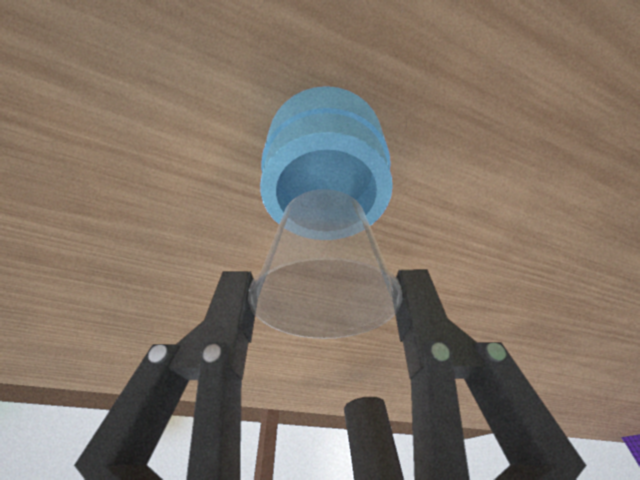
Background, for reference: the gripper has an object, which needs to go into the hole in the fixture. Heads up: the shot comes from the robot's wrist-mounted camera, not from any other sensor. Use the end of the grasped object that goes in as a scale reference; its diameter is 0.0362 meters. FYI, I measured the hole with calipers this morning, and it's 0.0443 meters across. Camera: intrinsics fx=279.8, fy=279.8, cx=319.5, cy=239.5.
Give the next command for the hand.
Shift the object 0.0079 m toward the viewer. Then push it straight in.
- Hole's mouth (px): (326, 195)
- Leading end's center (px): (323, 222)
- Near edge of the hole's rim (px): (325, 149)
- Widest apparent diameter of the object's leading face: 82 px
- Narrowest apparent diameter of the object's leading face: 60 px
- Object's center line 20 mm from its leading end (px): (324, 257)
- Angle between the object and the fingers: 5 degrees
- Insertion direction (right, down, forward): [0.00, -0.73, 0.69]
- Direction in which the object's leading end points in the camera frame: [0.00, -0.73, 0.69]
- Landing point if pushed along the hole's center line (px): (323, 209)
